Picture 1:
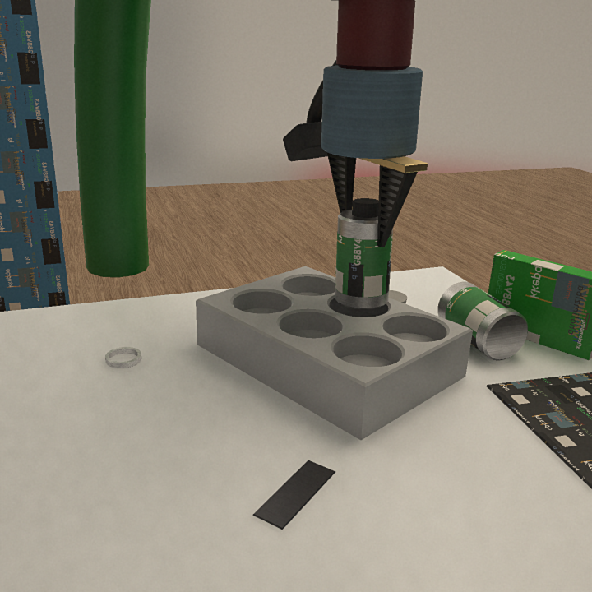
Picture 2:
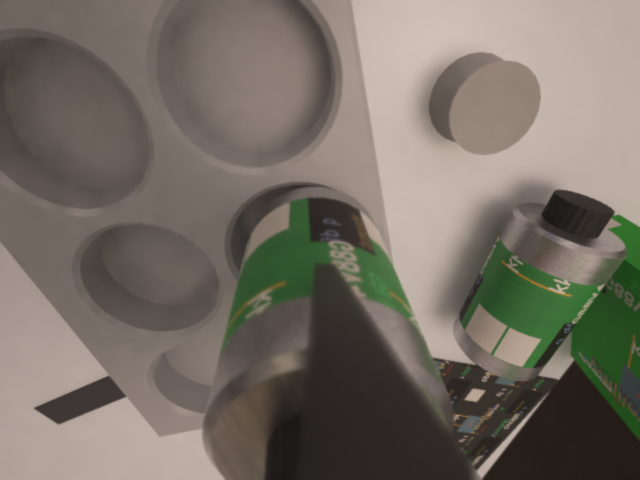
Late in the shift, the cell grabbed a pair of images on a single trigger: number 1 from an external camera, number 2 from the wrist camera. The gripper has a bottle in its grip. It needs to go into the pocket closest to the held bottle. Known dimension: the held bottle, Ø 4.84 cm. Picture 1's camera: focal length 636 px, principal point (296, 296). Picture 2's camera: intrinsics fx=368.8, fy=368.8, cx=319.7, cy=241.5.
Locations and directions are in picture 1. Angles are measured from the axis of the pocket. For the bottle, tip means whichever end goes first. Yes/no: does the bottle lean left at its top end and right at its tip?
yes

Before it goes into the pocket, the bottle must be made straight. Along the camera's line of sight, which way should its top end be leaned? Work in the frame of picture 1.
Toward the camera

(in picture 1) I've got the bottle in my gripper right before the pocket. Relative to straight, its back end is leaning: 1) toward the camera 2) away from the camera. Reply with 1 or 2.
2

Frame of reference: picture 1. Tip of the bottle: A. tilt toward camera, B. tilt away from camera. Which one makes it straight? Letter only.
B

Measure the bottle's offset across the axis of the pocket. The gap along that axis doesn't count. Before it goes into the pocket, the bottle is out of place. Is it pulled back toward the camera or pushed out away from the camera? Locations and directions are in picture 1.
Pushed out

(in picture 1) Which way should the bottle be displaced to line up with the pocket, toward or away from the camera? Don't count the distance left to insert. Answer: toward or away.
toward

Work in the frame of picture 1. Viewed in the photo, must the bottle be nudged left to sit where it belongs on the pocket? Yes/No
Yes
